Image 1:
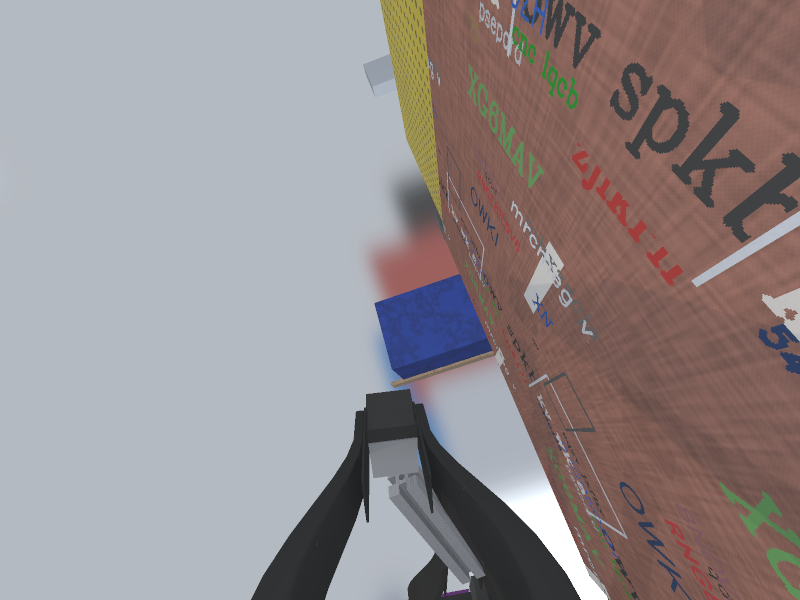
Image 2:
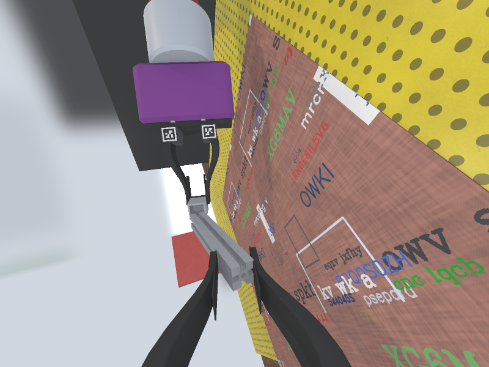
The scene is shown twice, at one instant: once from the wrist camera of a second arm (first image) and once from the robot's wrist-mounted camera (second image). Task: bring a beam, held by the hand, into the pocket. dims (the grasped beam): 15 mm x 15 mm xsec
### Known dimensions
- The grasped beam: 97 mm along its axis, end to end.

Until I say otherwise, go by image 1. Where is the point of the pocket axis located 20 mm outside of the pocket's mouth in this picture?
(396, 482)

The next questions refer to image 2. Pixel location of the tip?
(197, 219)

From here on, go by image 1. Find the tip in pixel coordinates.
(401, 476)

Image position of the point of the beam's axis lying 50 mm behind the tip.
(440, 527)

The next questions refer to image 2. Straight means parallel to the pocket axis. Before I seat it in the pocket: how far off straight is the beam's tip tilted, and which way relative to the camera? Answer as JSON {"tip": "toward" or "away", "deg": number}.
{"tip": "away", "deg": 10.3}

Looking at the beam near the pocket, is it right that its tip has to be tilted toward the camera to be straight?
Yes

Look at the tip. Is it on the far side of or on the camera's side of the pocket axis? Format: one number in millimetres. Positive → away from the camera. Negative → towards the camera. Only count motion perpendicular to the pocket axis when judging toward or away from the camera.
+0.5

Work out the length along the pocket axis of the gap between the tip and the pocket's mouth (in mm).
18.5 mm

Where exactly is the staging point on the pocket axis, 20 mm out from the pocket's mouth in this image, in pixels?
(194, 219)

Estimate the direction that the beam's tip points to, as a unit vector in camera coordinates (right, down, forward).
[-0.50, -0.17, 0.85]

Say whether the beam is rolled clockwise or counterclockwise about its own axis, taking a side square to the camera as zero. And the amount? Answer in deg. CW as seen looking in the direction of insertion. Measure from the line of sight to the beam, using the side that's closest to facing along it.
clockwise, 28.2 degrees

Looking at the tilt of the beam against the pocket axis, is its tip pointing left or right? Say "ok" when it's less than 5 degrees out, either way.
left

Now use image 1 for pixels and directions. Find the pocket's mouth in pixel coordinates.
(394, 454)

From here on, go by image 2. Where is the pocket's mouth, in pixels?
(197, 211)

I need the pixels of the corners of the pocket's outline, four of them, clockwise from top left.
(189, 205), (203, 204), (205, 216), (191, 218)

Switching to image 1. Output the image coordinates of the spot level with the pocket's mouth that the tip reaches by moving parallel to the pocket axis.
(399, 450)

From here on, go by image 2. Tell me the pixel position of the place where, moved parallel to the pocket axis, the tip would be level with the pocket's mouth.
(199, 212)

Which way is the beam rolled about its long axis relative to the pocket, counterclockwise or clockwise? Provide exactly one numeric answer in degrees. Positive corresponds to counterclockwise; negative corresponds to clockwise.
-1.1

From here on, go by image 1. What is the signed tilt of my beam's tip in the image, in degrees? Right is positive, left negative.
-22.7°

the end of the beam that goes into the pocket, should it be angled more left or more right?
right

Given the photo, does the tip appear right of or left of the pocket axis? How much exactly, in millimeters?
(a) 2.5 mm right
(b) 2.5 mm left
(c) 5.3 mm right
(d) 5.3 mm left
a

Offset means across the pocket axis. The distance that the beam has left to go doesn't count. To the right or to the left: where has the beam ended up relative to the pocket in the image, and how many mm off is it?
To the right, 2.5 mm
